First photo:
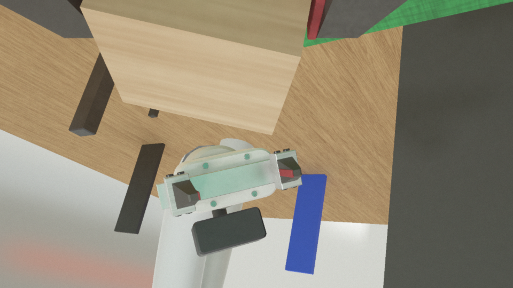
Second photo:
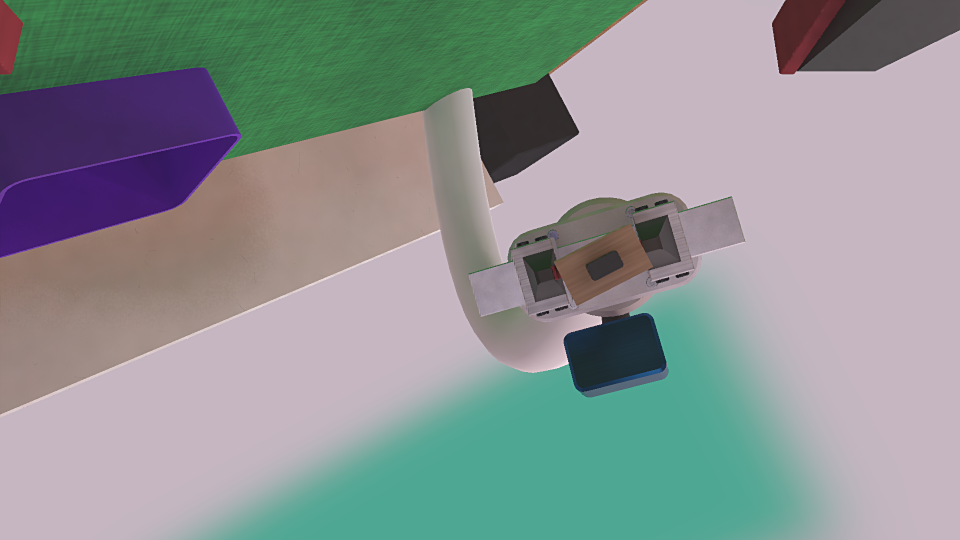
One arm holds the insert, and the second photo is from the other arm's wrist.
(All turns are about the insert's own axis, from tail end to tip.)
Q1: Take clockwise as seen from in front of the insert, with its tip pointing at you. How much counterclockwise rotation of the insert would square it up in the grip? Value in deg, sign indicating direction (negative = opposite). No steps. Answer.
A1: -11

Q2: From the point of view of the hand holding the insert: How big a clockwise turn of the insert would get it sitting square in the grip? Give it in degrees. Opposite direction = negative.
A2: -11

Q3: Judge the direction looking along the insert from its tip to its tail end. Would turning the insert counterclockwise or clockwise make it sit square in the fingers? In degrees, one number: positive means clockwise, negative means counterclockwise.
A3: 11
